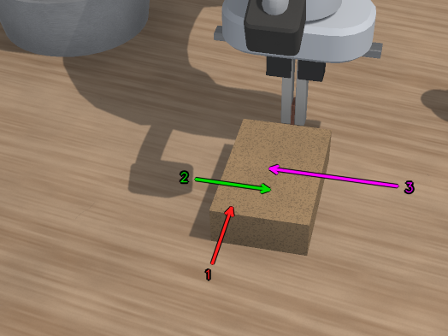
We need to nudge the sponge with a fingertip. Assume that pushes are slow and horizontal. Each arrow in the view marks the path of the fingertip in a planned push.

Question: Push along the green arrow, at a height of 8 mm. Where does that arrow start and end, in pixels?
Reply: From [196, 179] to [268, 189]

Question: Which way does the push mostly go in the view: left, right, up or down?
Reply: right

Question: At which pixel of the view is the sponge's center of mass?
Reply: [273, 183]

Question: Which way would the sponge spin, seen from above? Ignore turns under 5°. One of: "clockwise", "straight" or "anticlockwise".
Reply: straight
